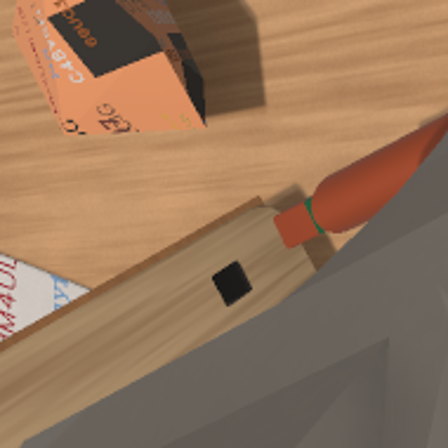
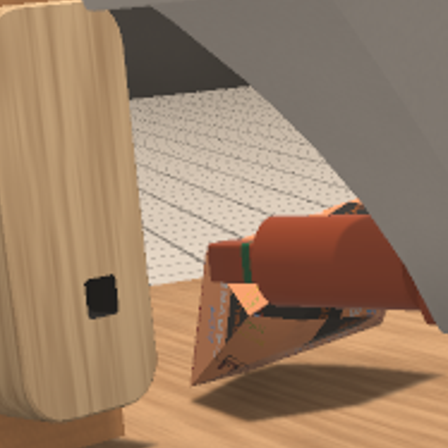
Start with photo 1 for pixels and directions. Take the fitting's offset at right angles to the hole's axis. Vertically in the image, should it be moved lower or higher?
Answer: Lower

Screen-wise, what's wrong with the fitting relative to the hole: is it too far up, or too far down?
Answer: It's too far up on the screen.

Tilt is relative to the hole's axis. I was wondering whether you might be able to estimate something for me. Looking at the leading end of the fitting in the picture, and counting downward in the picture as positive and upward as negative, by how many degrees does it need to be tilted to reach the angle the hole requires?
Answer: +2.0°

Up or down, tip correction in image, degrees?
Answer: Down 2.0°

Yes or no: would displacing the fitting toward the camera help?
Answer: No
